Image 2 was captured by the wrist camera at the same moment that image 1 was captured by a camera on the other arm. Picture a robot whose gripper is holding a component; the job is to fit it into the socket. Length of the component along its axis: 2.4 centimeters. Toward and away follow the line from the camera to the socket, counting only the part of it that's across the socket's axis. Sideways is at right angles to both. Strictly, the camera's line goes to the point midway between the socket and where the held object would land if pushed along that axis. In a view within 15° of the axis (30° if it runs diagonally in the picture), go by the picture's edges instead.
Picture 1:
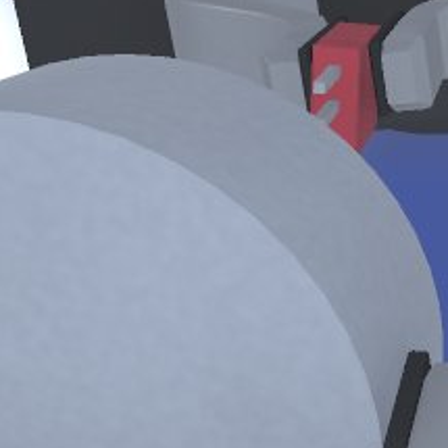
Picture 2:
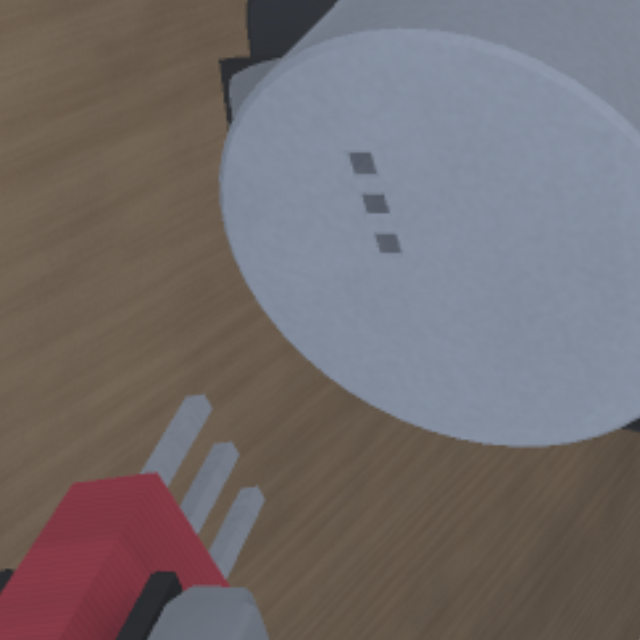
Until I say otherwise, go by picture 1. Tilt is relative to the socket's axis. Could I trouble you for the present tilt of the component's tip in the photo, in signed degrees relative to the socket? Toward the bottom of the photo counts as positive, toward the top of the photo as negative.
+5°
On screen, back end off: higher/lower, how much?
Higher, 5°
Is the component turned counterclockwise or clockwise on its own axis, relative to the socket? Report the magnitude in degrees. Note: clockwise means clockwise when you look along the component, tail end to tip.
6° counterclockwise
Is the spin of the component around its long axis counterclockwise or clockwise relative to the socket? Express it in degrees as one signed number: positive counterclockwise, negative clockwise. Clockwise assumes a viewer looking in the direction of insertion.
6
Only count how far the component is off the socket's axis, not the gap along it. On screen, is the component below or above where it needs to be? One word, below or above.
above
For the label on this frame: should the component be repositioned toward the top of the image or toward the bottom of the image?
Bottom
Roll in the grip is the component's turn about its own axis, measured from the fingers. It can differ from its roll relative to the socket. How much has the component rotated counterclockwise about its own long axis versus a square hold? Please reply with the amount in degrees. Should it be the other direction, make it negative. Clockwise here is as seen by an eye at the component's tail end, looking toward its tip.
11
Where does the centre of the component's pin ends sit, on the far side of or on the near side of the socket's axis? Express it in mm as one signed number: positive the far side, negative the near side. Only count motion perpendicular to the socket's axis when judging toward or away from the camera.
1.6
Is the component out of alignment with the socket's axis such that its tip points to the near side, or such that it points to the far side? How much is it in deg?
5° to the near side
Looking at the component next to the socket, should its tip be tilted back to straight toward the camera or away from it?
Its tip should be tilted back away from the camera.
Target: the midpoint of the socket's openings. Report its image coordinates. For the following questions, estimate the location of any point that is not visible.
(239, 259)
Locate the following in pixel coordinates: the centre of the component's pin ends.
(317, 125)
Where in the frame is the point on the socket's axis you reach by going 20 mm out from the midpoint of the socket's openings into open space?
(330, 174)
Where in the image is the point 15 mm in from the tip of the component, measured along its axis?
(345, 90)
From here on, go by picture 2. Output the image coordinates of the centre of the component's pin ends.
(226, 449)
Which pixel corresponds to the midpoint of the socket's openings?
(374, 205)
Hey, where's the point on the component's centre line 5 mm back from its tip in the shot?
(193, 511)
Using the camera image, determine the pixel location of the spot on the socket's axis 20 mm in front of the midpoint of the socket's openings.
(249, 376)
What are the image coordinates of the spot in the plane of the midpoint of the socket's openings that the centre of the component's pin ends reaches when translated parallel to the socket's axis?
(415, 182)
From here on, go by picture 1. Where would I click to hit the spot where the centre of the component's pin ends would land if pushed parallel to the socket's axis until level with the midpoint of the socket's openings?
(179, 229)
